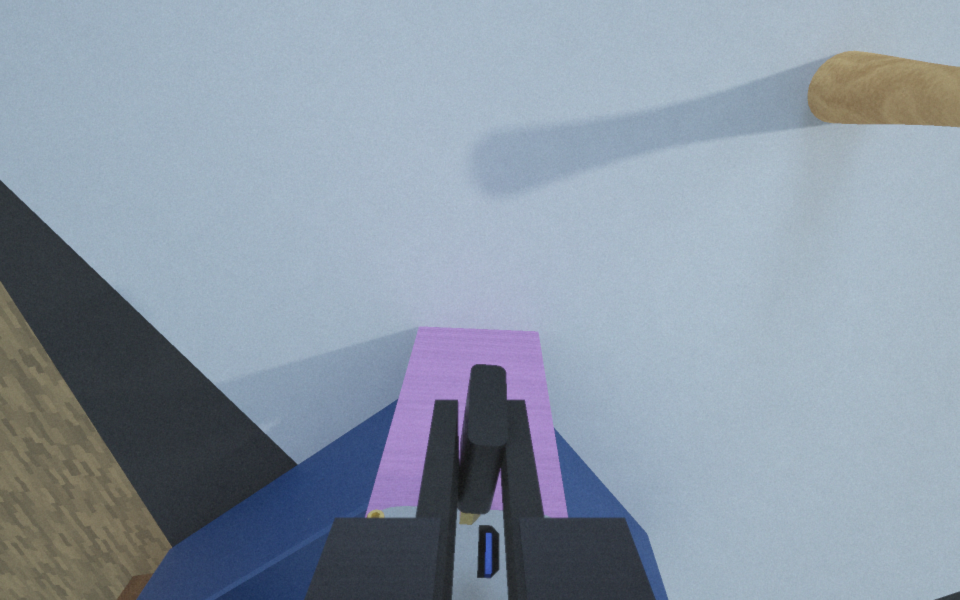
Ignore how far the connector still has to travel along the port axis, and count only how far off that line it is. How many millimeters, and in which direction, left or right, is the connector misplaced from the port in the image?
4.8 mm, left
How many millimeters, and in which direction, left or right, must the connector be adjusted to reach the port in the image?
4.8 mm, right
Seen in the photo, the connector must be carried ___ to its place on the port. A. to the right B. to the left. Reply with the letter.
A
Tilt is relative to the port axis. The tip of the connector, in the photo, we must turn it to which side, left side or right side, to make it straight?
right
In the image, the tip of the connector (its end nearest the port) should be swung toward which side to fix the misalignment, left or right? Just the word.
right
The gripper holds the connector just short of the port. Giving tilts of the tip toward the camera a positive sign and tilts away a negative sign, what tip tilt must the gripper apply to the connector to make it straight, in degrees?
+16°
